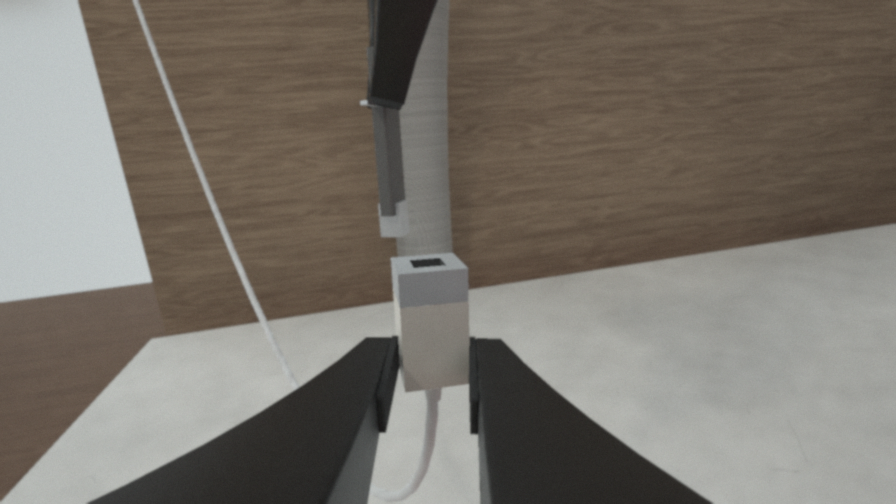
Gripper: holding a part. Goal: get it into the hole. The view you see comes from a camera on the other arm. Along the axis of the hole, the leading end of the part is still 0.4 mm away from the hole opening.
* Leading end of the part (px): [395, 234]
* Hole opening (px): [427, 262]
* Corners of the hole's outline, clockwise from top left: [409, 260], [440, 257], [446, 265], [413, 268]
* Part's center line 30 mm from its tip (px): [386, 111]
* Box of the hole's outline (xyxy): [409, 257, 446, 268]
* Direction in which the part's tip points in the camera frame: [0.05, 0.97, 0.24]
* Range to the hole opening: 9.2 cm
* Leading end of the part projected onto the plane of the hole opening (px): [395, 236]
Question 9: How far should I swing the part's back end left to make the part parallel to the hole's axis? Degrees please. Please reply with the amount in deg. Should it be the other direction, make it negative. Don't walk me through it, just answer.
-0.9
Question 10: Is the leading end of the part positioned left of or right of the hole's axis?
Left
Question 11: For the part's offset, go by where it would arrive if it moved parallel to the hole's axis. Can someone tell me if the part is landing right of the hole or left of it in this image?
It's landing left of it.
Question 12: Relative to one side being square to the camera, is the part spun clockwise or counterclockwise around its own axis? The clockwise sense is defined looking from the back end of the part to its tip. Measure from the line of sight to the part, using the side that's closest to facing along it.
Clockwise
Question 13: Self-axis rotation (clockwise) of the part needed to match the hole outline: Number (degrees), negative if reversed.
-27.8
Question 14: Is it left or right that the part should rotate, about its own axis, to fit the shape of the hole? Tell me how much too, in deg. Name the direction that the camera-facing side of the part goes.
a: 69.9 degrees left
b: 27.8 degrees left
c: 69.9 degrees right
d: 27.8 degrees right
d
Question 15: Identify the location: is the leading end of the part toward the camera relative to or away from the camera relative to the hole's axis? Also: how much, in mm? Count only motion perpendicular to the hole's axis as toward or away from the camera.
Away, 28.2 mm
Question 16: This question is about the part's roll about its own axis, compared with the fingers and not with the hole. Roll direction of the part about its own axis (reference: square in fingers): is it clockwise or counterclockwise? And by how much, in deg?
Clockwise, 27.8 degrees
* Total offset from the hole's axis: 29.0 mm
